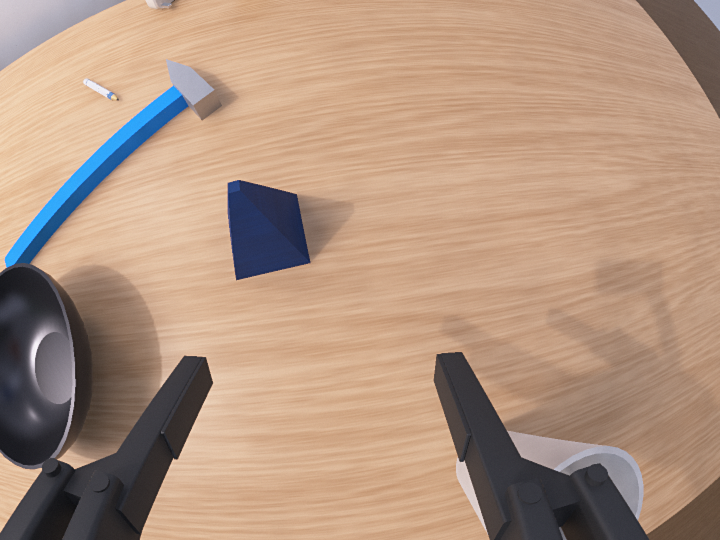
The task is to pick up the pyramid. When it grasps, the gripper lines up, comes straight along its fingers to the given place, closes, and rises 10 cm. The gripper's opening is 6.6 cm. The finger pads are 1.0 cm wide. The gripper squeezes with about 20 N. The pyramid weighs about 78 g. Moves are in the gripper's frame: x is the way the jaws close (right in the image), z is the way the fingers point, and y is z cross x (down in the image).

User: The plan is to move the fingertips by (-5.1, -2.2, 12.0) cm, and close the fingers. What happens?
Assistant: It's held firmly, and lifts cleanly.

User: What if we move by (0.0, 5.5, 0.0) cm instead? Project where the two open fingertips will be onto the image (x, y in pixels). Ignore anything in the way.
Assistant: (248, 479) and (420, 478)

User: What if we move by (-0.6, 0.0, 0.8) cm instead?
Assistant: (201, 355) and (411, 353)

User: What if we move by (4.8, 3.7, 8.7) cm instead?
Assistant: (361, 328) and (477, 322)

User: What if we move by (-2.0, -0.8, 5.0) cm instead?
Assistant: (201, 283) and (358, 279)

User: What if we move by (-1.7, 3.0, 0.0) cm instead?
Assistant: (187, 433) and (374, 440)

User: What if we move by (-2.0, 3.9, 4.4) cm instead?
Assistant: (218, 379) and (360, 380)

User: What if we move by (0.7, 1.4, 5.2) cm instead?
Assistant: (271, 326) and (423, 322)

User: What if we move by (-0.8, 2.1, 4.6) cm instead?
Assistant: (237, 346) and (390, 344)
